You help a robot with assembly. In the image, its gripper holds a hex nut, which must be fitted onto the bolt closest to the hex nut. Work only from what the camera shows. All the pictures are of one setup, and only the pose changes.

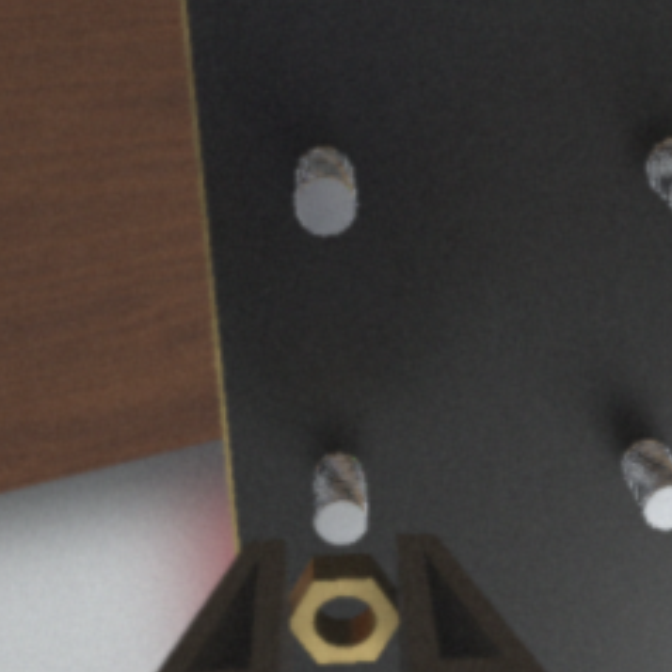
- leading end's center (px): [343, 593]
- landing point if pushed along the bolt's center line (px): [341, 522]
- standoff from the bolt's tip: 14.0 mm

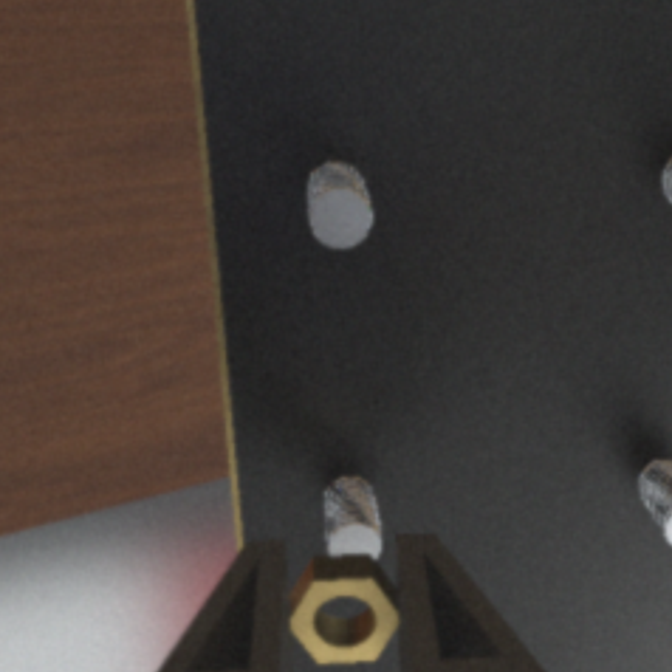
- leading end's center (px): [343, 593]
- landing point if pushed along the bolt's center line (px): [339, 549]
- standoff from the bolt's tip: 9.0 mm
